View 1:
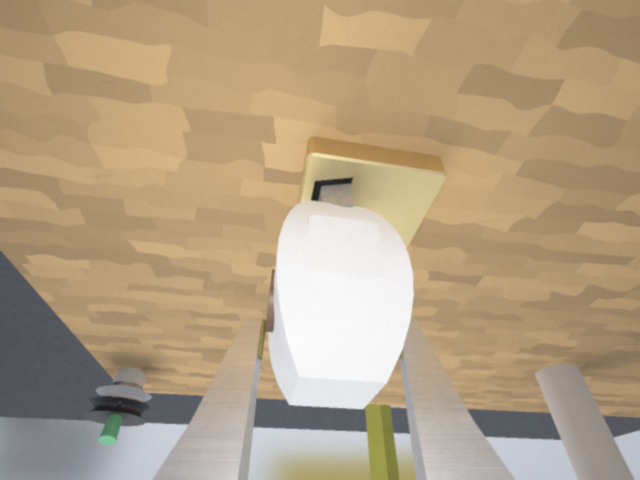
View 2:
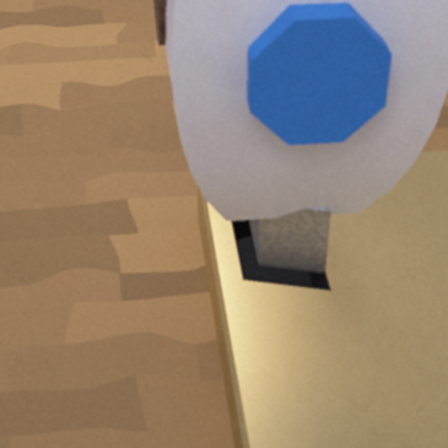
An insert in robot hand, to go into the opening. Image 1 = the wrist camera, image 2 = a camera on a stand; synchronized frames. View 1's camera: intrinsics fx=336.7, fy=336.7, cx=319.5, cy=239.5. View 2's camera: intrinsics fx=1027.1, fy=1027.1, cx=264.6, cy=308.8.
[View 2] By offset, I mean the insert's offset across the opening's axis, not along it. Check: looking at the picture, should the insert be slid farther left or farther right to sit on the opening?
Farther left
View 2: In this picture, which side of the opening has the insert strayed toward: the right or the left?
It has strayed toward the right.
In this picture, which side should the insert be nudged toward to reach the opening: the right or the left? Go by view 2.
It should be nudged toward the left.
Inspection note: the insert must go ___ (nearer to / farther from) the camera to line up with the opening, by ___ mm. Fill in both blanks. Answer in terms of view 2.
Nearer to, 0.8 mm
